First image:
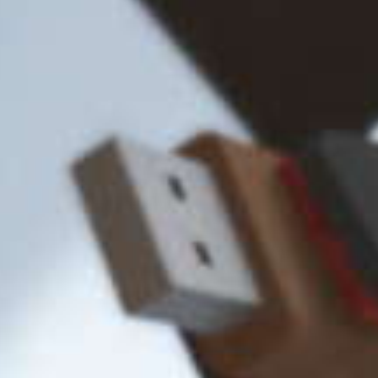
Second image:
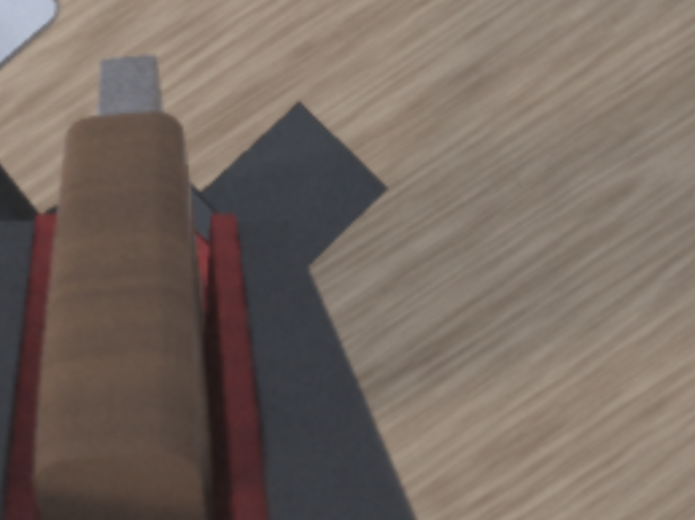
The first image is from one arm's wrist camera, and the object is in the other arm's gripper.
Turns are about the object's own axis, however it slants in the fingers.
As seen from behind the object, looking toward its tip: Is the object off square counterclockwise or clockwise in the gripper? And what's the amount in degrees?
counterclockwise, 7 degrees
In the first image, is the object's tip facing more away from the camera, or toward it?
toward
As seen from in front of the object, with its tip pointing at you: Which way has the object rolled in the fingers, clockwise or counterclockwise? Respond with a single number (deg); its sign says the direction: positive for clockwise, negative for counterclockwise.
7
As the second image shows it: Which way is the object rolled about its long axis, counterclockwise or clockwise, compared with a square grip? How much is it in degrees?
counterclockwise, 7 degrees
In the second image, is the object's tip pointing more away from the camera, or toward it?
away
